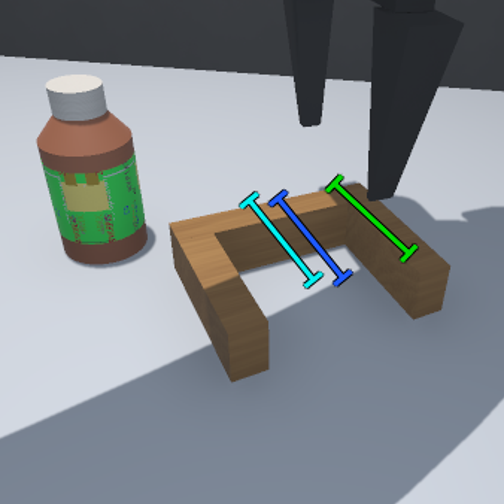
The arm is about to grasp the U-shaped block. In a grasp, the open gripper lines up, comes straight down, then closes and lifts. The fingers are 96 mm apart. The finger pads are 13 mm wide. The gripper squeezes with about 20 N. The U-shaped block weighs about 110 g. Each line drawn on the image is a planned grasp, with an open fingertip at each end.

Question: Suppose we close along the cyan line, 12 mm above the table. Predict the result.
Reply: It's held firmly, and lifts cleanly.
